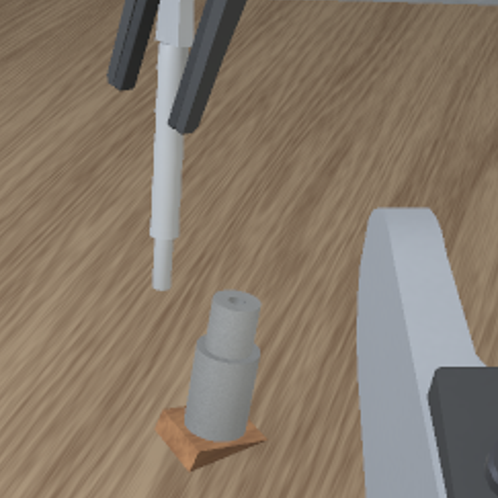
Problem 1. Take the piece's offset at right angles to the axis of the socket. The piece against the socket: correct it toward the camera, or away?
away
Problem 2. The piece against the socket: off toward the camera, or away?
toward the camera
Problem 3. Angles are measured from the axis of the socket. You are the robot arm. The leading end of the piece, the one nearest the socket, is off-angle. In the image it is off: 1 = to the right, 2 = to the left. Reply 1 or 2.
1
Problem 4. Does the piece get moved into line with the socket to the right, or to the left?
right
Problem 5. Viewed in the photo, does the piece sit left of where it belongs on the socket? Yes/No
Yes
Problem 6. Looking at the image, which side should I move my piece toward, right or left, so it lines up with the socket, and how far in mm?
Right, 16.7 mm
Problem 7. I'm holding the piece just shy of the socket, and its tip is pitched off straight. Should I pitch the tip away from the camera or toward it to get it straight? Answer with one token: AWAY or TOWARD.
AWAY
